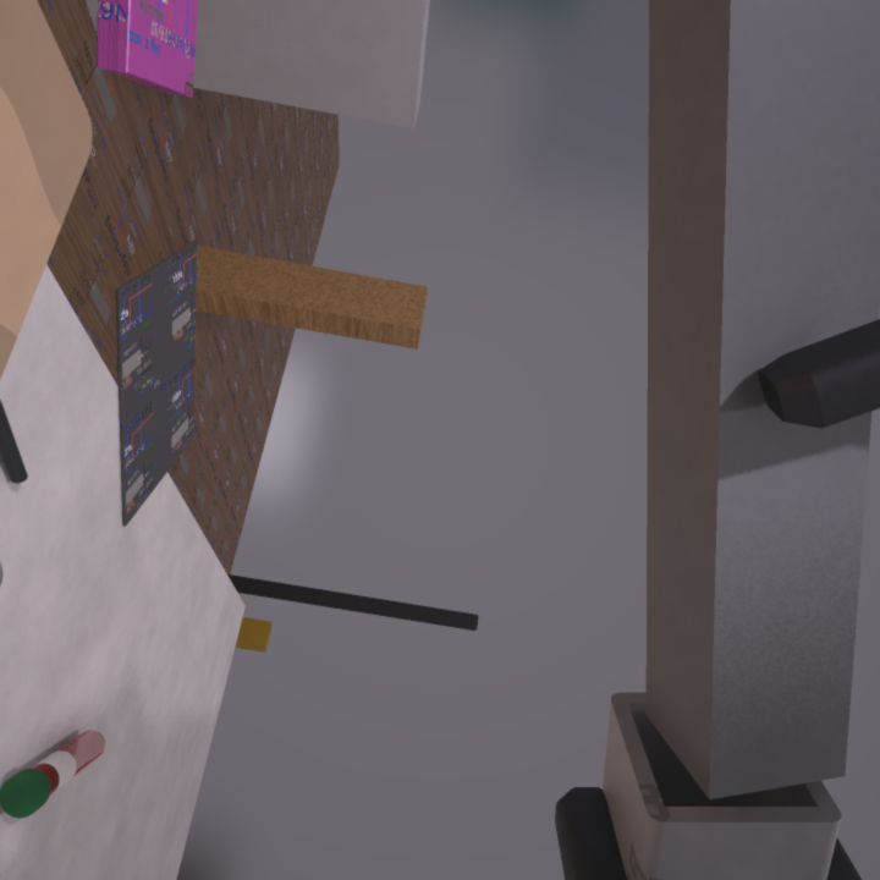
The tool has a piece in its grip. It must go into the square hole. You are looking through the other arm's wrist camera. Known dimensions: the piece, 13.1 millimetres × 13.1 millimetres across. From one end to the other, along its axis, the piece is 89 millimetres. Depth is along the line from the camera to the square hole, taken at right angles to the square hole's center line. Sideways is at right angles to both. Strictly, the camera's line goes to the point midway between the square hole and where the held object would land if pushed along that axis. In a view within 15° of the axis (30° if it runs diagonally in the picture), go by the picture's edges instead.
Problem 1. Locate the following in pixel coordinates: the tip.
[738, 743]

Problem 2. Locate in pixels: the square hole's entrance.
[714, 750]

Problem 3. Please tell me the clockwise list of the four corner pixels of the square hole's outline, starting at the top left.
[627, 703], [756, 703], [818, 806], [664, 806]

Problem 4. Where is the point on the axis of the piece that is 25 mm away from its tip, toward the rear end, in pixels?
[746, 499]

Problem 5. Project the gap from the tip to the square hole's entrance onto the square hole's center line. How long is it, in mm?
1.2 mm

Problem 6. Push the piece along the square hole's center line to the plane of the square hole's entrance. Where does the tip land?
[736, 753]

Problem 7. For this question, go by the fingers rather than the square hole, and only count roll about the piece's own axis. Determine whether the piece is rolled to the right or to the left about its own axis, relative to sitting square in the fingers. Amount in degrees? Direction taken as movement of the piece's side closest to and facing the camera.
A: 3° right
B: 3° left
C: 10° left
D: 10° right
D

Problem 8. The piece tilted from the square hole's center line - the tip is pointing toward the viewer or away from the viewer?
Toward

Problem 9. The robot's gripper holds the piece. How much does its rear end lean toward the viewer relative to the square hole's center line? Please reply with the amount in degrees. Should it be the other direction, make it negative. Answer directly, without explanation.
-5

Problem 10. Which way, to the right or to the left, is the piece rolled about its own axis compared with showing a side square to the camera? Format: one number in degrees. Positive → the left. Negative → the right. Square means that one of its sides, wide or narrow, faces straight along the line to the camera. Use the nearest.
-31

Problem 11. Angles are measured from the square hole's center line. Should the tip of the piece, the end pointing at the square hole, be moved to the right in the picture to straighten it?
No

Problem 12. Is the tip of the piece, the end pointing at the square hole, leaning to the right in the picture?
Yes

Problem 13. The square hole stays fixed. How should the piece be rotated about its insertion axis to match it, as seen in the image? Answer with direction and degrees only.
clockwise 9 degrees

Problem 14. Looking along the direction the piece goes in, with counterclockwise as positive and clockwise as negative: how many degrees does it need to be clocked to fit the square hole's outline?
-9°

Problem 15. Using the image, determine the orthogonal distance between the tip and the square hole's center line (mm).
2.0
